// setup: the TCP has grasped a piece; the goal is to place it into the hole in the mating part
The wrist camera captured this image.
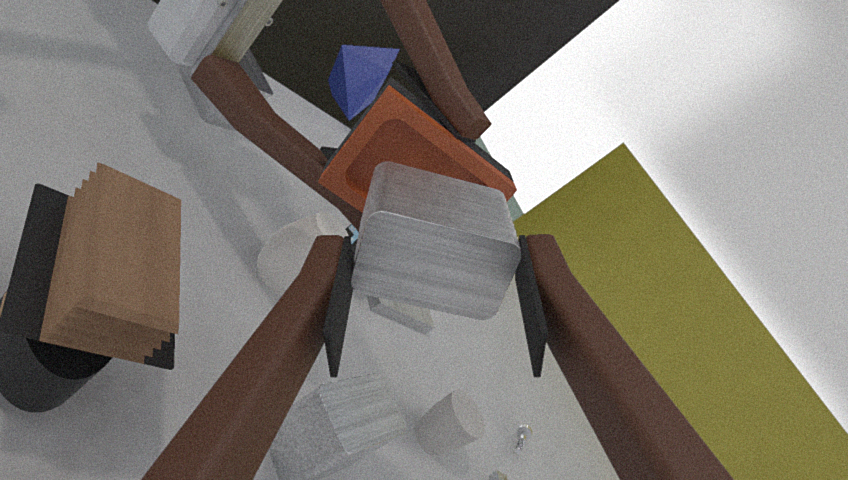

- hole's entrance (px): [418, 186]
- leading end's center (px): [432, 212]
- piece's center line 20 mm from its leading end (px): [433, 239]
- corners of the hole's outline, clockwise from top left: [391, 111], [497, 192], [442, 252], [338, 180]
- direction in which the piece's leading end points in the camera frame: [-0.02, -0.51, 0.86]
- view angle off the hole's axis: 22.7 degrees
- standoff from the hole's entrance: 17.6 mm
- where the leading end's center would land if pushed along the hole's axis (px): [431, 194]
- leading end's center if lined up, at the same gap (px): [418, 204]
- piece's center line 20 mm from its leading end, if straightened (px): [433, 237]

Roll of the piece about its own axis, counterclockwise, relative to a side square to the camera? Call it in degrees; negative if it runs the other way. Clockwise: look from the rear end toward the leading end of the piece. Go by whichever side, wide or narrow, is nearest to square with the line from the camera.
-19.2

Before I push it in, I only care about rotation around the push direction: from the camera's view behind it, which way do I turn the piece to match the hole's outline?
Clockwise

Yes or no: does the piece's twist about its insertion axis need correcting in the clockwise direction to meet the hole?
Yes

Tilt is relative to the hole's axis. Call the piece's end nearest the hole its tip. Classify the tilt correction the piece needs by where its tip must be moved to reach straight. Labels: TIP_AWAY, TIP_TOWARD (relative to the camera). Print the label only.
TIP_AWAY

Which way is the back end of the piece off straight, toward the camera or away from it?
Away from the camera, by 2.9°.

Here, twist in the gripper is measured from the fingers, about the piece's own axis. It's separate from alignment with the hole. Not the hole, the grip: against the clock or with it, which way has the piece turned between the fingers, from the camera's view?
with

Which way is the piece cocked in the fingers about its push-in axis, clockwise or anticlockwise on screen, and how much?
clockwise, 16.8°

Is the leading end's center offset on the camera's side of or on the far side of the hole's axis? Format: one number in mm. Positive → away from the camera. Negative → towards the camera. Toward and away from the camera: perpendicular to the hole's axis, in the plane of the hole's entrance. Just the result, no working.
3.5

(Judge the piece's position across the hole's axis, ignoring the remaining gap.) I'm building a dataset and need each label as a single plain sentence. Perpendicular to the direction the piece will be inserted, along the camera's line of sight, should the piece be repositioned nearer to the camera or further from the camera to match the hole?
It should be repositioned nearer to the camera.
